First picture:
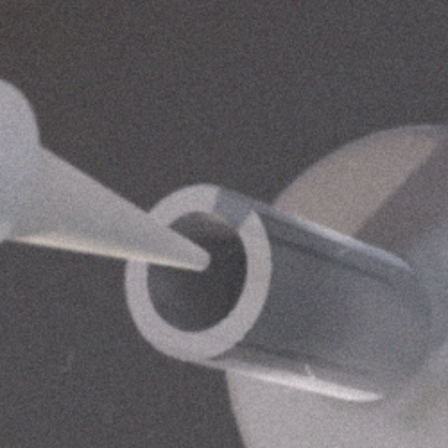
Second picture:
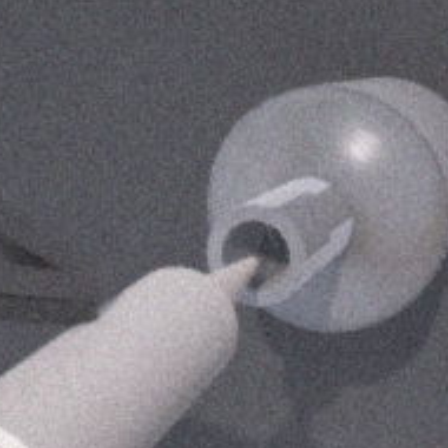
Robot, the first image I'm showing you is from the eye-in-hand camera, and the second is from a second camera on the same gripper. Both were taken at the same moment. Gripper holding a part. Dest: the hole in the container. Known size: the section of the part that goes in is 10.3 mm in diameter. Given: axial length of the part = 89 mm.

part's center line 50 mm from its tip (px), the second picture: (140, 361)
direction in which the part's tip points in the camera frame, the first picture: [0.66, 0.35, 0.66]
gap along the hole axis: 0.0002 m
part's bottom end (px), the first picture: (201, 260)
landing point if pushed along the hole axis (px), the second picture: (252, 262)
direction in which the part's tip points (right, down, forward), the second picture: [0.27, -0.35, 0.90]
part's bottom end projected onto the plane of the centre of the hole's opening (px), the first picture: (202, 260)
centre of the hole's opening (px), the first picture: (195, 270)

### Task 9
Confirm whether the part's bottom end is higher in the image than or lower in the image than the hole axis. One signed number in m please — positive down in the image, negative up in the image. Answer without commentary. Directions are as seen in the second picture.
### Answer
0.0012

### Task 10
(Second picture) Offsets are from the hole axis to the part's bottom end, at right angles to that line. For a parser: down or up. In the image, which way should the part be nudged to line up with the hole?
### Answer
up
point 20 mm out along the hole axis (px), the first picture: (75, 233)
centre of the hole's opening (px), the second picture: (255, 256)
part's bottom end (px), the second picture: (252, 262)
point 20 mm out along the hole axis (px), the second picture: (214, 282)

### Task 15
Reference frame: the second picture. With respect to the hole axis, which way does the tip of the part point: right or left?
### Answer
left

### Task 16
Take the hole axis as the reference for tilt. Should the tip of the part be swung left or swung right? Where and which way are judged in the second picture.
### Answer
It should be swung right.

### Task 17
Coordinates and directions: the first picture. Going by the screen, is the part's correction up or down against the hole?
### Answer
The correction is down on the screen.

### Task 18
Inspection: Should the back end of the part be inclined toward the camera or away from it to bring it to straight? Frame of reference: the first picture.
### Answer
The back end should be inclined 2° toward the camera.

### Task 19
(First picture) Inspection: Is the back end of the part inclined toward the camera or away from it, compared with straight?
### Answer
The back end is inclined 2° away from the camera.
